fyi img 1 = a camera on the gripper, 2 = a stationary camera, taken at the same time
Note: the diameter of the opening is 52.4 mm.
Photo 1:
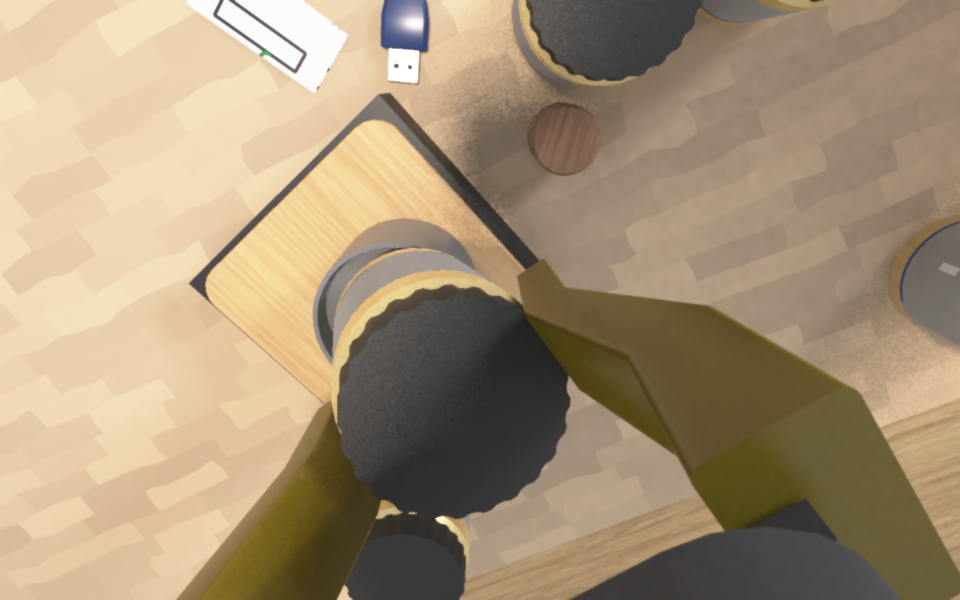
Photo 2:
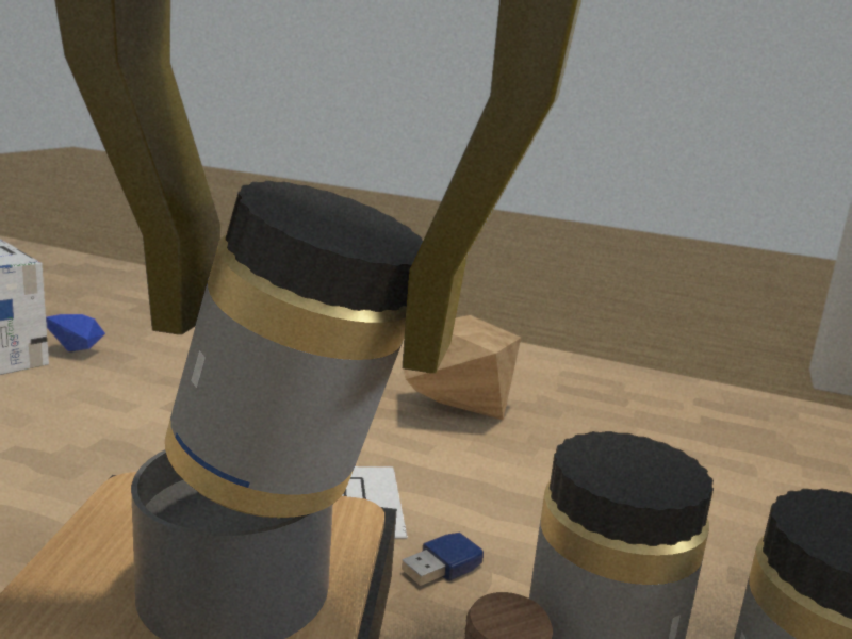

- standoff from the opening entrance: 9 mm
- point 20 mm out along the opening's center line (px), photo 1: [386, 348]
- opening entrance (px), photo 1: [395, 322]
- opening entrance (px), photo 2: [235, 478]
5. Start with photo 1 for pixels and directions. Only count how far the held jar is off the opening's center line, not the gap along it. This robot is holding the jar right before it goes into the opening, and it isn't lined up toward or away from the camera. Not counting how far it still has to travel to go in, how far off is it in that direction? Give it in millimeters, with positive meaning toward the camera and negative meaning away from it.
+5 mm
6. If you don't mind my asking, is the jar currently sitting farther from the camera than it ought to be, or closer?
closer
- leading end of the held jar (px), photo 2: [258, 460]
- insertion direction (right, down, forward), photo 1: [0.00, -0.35, 0.94]
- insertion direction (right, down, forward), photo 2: [-0.08, 0.95, 0.31]
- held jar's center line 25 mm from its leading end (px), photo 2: [283, 383]
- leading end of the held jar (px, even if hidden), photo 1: [415, 326]
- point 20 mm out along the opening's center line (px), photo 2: [236, 414]
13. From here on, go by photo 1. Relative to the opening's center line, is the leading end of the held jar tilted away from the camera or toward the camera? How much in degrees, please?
12° away
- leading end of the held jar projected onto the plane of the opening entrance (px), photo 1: [418, 316]
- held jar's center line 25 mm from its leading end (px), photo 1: [426, 347]
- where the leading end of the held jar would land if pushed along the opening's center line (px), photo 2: [257, 487]
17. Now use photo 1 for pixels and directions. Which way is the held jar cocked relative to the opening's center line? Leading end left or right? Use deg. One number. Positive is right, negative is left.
-10
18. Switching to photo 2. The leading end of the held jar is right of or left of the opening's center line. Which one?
right
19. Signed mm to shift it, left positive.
6 mm
